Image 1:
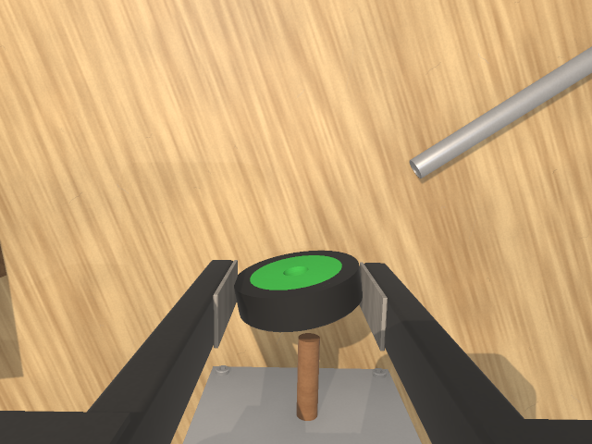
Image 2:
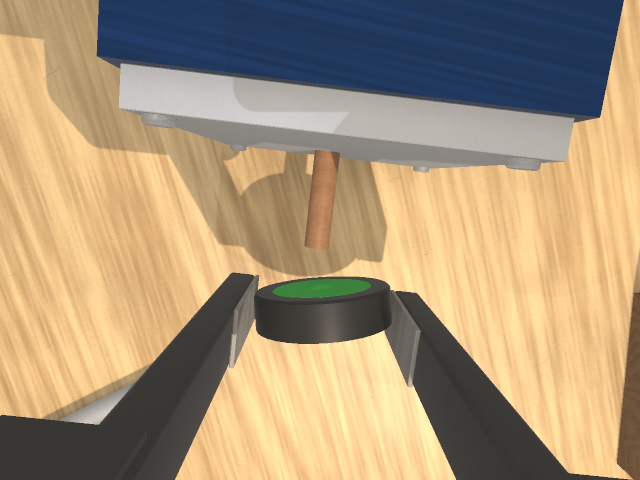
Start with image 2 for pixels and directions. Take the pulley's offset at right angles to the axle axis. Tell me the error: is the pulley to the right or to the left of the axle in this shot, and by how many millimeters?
To the right, 3 millimeters
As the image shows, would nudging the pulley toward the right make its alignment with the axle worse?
Yes
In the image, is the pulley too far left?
No
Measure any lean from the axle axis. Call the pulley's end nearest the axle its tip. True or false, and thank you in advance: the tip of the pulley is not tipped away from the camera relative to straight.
False
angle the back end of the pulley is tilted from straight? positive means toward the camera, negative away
+4°
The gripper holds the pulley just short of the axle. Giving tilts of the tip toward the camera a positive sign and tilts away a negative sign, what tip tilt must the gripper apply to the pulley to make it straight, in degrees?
+4°
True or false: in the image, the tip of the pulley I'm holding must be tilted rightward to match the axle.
True
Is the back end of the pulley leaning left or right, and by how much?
Right, 10°
